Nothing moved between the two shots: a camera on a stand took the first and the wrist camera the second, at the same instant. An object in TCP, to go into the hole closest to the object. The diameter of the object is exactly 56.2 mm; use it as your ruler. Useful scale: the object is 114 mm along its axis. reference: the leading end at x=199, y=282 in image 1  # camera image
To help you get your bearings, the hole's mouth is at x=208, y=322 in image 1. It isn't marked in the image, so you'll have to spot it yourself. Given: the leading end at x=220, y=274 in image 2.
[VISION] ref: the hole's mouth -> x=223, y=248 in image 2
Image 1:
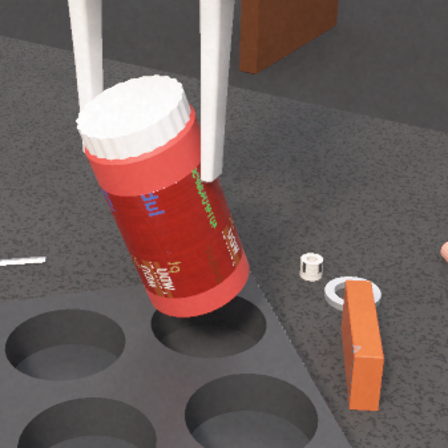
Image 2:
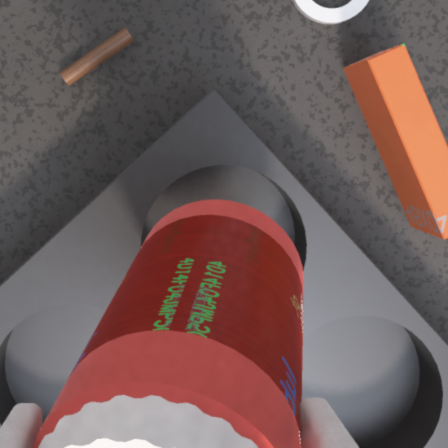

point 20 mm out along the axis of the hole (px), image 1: x=209, y=292
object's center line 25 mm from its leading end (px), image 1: x=185, y=247
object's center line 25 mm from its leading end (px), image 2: x=209, y=311
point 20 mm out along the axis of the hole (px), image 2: x=228, y=257
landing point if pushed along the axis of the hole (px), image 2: x=214, y=258
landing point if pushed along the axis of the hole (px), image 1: x=199, y=324

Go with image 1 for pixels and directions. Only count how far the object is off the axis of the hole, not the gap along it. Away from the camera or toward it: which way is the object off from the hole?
toward

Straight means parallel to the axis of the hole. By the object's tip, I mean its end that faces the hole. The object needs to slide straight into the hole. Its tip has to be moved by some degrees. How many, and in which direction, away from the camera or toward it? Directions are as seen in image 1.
8 degrees, toward the camera.

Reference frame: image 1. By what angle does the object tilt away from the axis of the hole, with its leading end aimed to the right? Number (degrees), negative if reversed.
+17

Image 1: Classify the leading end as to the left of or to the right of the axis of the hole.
left

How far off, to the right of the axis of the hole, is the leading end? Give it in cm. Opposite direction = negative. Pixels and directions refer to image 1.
-0.51

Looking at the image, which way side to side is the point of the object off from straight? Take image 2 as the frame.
Right
